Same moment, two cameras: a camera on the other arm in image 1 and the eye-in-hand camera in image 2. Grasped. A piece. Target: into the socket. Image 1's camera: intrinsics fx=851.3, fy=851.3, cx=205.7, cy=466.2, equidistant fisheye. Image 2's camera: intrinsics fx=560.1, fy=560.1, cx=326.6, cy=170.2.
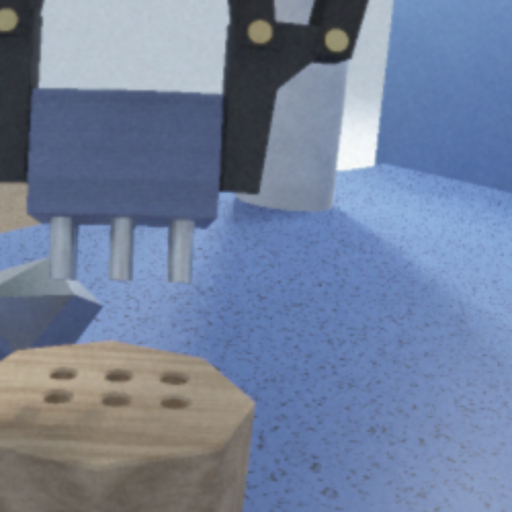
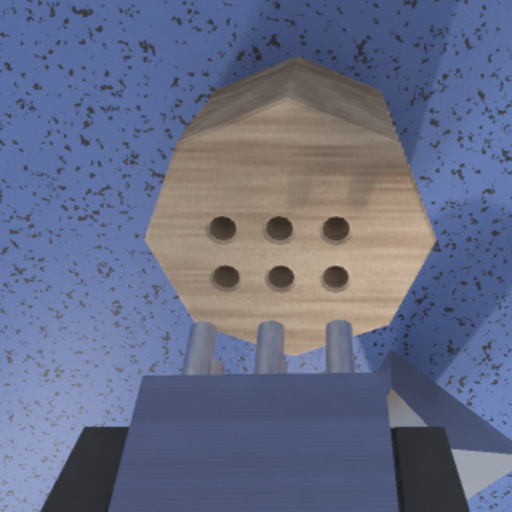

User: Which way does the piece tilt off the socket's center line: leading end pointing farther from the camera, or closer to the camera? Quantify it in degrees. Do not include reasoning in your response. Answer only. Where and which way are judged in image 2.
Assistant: closer, 17°

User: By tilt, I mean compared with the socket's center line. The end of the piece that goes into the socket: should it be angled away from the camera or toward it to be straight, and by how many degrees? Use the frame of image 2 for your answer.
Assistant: Away from the camera, 17°

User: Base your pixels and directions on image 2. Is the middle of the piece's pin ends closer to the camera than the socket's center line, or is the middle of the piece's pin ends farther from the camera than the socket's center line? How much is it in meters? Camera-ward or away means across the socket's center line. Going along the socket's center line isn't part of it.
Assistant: farther, 0.0069 m

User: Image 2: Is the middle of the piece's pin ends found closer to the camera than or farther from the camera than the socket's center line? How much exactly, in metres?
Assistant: farther, 0.0069 m

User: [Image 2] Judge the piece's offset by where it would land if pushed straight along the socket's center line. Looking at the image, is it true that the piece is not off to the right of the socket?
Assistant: No

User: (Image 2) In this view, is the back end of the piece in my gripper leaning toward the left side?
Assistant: No

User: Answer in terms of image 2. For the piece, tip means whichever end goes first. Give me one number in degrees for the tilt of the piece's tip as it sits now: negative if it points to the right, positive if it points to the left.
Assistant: +3°

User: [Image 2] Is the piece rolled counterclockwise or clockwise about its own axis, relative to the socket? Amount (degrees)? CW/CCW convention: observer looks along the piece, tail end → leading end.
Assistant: 0°

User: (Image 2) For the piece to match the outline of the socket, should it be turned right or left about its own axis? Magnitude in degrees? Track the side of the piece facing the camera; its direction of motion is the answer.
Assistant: 0°
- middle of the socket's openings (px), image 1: [116, 386]
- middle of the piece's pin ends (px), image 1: [120, 280]
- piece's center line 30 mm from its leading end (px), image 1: [126, 138]
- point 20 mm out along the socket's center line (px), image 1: [120, 295]
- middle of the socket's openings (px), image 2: [280, 254]
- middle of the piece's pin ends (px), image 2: [273, 347]
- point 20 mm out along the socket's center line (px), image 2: [271, 312]
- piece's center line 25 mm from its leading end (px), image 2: [263, 494]
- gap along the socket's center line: 0.0211 m
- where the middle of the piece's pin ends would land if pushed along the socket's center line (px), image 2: [281, 282]
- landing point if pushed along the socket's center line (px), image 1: [117, 373]
